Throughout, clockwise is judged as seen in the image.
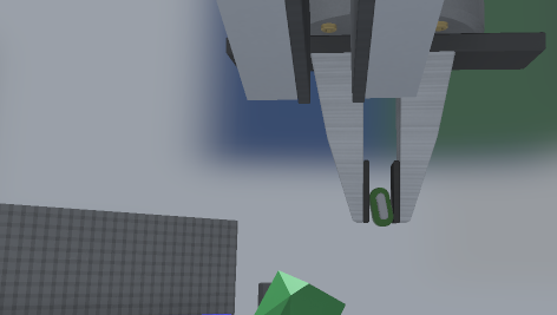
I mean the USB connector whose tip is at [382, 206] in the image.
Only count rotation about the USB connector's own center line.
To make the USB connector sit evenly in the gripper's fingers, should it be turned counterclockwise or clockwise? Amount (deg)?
11 degrees clockwise
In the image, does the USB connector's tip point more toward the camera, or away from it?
toward
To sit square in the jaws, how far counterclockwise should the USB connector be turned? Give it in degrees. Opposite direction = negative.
-11
